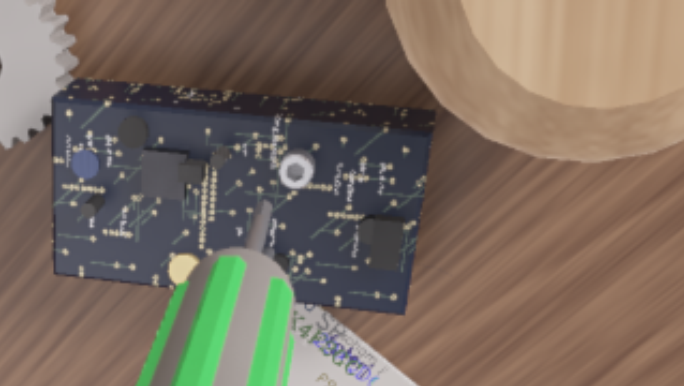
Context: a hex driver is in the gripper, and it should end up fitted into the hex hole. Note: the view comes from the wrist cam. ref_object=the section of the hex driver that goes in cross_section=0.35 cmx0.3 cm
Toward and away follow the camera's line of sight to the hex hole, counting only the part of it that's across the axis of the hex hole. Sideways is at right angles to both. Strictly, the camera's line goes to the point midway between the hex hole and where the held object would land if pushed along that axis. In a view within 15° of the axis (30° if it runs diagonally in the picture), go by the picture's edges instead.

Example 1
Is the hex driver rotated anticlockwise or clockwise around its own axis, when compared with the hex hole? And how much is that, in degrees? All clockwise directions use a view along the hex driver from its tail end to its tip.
Hard to tell from this view: probably between 19 degrees clockwise and 13 degrees anticlockwise. A closer look or another angle would help.
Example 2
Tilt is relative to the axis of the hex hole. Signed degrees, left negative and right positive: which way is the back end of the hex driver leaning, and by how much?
+4°
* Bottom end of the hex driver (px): (264, 208)
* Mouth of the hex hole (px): (295, 172)
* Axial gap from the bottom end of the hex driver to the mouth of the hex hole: 27.9 mm
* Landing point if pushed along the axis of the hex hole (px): (284, 171)
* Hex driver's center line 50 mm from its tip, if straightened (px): (218, 294)
